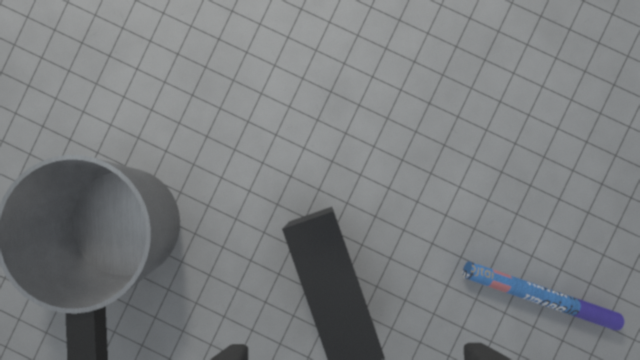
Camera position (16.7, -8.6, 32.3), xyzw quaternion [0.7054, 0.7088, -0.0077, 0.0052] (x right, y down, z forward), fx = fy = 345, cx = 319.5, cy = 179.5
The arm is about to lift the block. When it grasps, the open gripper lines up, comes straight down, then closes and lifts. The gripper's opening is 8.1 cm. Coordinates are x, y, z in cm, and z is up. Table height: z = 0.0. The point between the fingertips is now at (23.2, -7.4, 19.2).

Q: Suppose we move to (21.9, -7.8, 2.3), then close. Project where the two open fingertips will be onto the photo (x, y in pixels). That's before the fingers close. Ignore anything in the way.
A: (288, 241) and (381, 240)

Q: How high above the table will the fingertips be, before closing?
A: 2.3 cm

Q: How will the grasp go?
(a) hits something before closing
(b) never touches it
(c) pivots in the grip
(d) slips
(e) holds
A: e

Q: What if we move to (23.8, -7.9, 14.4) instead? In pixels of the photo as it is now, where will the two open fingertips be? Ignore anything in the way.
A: (261, 318) and (418, 317)

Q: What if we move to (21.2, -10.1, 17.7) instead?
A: (193, 287) and (385, 286)

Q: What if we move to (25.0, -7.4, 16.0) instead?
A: (263, 359) and (436, 357)

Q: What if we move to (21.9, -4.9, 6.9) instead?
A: (320, 252) and (431, 251)

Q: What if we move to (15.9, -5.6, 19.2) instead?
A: (297, 160) and (513, 157)

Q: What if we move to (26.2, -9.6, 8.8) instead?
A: (251, 321) and (370, 320)

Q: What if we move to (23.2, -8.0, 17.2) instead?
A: (246, 331) and (433, 329)

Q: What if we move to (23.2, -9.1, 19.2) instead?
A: (203, 353) and (418, 352)
